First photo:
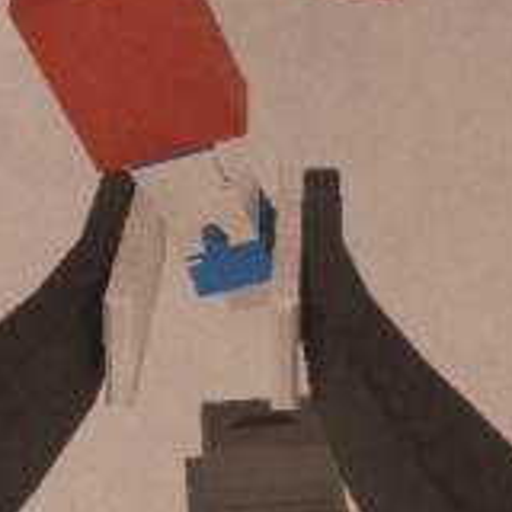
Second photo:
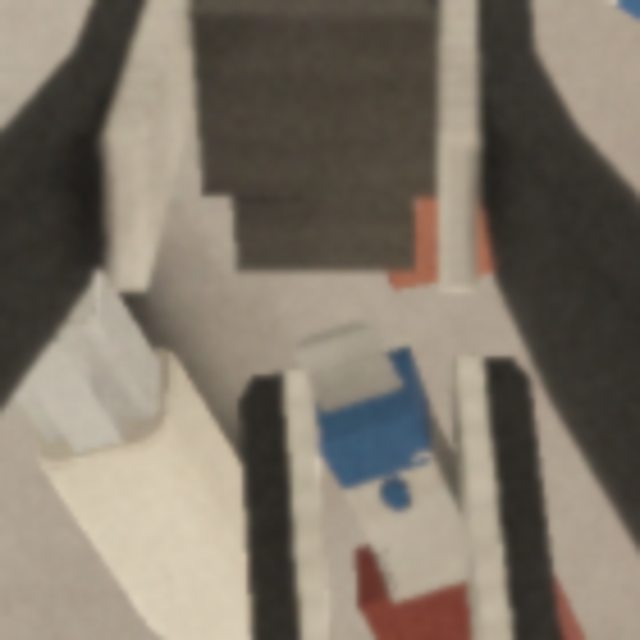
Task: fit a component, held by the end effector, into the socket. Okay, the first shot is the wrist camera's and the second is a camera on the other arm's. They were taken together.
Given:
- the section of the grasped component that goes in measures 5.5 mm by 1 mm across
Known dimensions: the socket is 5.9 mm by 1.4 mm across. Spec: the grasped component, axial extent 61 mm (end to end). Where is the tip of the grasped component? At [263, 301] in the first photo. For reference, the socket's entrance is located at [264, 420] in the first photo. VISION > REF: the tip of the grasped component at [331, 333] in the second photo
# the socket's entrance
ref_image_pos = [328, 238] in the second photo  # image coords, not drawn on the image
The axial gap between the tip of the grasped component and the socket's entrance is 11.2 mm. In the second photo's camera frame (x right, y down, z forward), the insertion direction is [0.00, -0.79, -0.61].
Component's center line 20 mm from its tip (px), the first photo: [177, 135]
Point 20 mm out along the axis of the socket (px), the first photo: [262, 235]
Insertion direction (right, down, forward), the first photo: [-0.02, 0.85, 0.53]
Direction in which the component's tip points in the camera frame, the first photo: [0.30, 0.72, 0.62]
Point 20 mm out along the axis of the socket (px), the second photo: [336, 452]
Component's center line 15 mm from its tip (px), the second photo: [411, 494]
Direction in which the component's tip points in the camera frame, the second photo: [-0.33, -0.81, -0.49]
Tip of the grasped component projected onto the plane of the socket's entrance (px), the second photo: [327, 210]
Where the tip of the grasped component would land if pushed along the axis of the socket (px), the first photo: [264, 400]

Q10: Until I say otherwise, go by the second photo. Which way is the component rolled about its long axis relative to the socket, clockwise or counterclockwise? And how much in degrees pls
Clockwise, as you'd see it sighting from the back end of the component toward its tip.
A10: 6° clockwise

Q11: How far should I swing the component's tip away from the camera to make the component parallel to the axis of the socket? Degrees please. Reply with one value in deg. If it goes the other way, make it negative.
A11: -7

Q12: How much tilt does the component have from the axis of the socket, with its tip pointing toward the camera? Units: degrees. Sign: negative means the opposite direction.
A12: -7

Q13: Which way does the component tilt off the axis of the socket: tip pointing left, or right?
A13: Left

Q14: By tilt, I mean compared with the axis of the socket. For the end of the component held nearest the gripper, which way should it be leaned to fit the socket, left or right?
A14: left

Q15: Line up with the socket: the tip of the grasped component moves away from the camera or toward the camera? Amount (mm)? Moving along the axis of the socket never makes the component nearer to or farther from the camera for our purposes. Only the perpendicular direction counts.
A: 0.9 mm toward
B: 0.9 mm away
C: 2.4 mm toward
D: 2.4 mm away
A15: C

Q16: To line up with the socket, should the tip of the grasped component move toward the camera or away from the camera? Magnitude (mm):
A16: 2.4 mm toward
